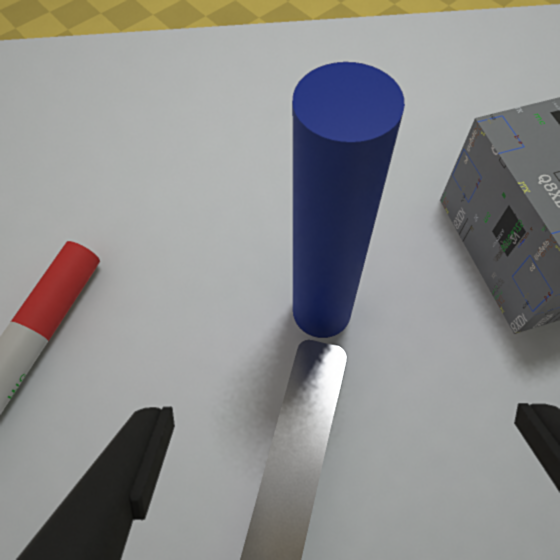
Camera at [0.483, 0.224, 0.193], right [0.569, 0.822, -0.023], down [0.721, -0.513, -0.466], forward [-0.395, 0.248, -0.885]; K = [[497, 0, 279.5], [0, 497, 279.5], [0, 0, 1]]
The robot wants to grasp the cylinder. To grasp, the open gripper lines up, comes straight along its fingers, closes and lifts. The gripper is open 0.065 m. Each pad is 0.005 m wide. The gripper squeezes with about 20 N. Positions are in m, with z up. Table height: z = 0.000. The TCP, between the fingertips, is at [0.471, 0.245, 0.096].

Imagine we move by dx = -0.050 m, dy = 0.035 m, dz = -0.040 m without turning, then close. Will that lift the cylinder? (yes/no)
yes

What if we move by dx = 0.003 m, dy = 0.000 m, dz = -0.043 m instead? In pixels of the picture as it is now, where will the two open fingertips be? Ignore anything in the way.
[214, 461] and [459, 459]
